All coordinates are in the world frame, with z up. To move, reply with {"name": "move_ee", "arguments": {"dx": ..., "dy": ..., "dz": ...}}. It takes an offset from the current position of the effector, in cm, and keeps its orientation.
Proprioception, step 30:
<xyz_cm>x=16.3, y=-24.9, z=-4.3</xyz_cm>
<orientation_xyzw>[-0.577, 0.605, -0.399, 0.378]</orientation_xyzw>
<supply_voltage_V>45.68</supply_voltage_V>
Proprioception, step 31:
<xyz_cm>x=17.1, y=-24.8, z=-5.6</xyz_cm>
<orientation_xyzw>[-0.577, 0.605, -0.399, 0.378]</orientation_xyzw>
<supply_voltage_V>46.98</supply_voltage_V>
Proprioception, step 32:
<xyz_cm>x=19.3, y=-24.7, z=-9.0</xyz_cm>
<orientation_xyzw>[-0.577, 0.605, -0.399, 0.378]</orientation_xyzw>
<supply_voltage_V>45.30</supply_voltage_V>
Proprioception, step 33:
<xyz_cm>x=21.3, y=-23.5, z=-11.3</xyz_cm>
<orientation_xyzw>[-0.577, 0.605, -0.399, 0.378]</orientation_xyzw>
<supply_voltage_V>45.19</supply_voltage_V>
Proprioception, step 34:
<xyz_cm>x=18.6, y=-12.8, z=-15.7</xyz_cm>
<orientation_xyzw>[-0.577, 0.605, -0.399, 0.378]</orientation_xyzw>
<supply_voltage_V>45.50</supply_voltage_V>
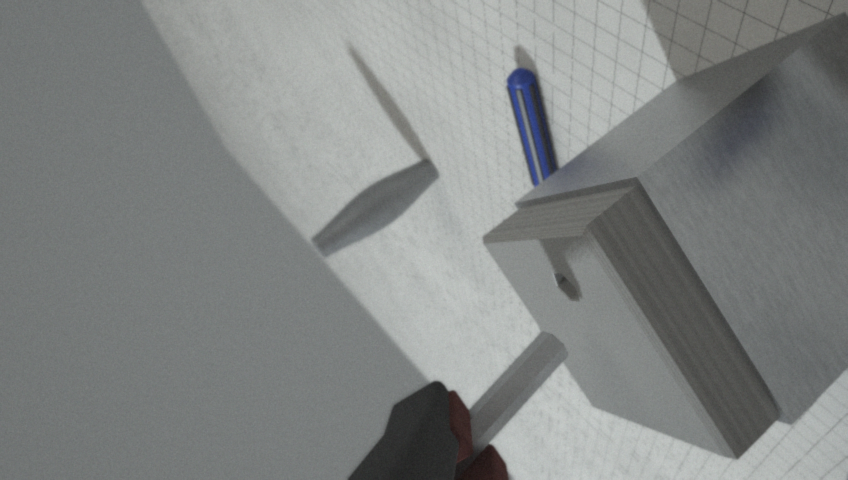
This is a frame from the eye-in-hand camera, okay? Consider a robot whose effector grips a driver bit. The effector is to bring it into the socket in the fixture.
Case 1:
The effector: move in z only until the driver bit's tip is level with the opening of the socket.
{"name": "move_ee", "arguments": {"dx": 0.0, "dy": 0.0, "dz": -1.0}}

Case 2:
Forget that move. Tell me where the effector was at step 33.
x=21.3, y=-23.5, z=-11.3
